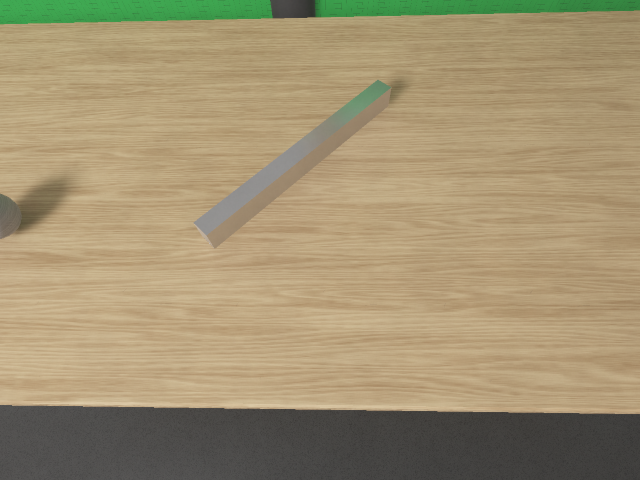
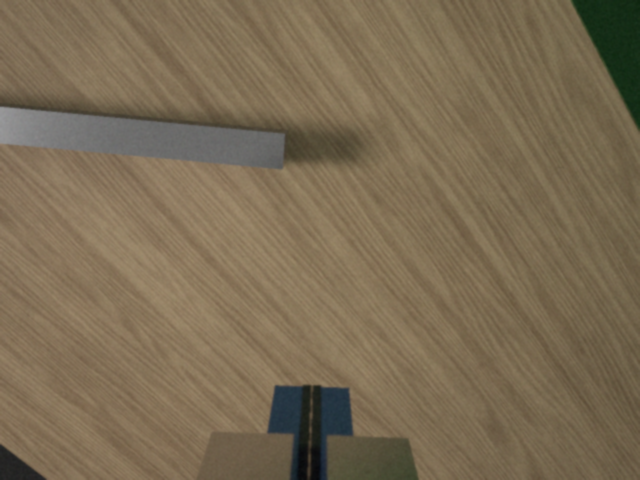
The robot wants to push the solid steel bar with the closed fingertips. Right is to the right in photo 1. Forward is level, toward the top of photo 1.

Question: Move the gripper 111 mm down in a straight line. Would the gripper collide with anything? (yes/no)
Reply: no
